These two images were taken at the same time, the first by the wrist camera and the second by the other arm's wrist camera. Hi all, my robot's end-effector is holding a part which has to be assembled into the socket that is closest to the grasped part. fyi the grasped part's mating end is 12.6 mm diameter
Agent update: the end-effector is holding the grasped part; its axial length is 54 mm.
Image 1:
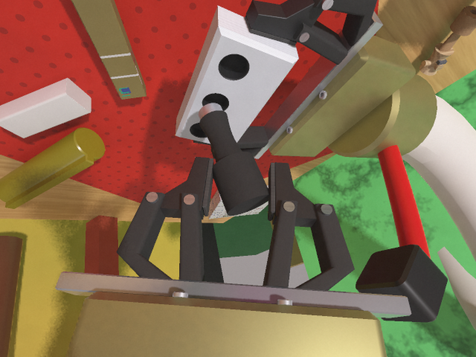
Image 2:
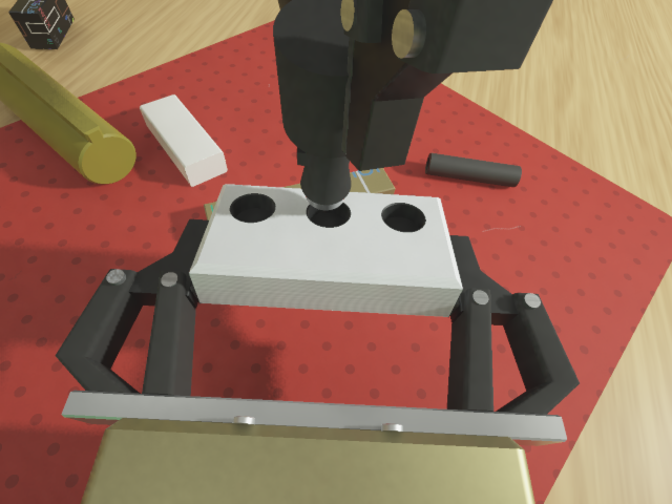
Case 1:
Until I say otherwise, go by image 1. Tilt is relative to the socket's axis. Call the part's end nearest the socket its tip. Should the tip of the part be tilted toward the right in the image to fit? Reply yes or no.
yes
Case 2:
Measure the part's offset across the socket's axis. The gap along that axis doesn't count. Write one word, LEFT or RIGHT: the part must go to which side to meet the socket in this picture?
RIGHT
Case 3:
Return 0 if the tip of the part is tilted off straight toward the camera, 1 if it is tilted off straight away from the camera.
0
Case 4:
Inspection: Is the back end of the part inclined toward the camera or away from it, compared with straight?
The back end is inclined 6° away from the camera.
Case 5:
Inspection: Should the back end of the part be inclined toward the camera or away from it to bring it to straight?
The back end should be inclined 6° toward the camera.
